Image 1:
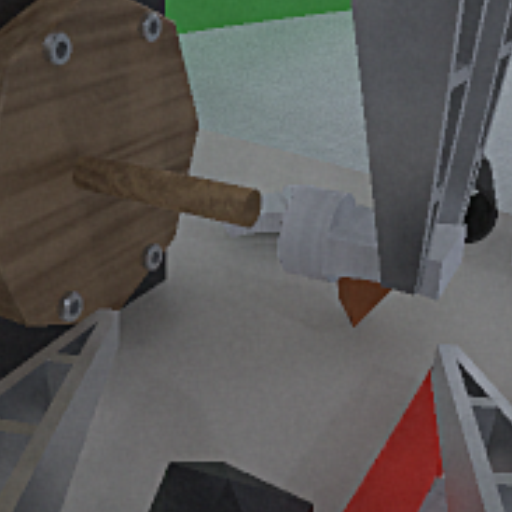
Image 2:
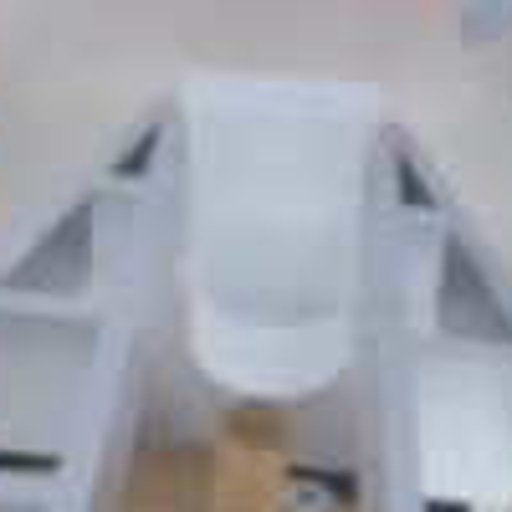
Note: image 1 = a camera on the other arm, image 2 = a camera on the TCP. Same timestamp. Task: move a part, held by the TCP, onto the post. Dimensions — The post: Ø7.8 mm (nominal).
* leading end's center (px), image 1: [296, 228]
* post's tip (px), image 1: [252, 208]
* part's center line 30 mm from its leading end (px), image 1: [448, 260]
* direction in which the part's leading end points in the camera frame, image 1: [-0.90, -0.20, 0.38]
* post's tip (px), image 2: [256, 424]
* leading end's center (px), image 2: [270, 343]
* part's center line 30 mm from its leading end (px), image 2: [280, 104]
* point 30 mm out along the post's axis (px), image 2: [280, 198]
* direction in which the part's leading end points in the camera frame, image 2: [-0.03, 0.90, 0.44]
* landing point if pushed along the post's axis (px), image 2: [263, 412]
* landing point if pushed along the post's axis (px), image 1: [250, 218]
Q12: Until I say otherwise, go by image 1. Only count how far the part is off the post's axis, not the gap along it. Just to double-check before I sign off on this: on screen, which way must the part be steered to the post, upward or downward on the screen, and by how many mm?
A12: Upward, 1.9 mm
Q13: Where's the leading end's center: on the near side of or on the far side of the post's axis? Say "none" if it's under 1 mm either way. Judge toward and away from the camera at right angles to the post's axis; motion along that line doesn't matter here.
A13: none
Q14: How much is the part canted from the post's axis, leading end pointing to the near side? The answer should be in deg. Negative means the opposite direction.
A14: 2.7
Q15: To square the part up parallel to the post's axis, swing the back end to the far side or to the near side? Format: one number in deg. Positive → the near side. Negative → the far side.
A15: 2.7
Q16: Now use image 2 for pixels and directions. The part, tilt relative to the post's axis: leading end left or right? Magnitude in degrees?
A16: right, 2.9°
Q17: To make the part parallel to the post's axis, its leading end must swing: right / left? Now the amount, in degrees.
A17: left, 2.9°
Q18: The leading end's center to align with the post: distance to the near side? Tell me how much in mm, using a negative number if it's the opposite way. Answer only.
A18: 1.9
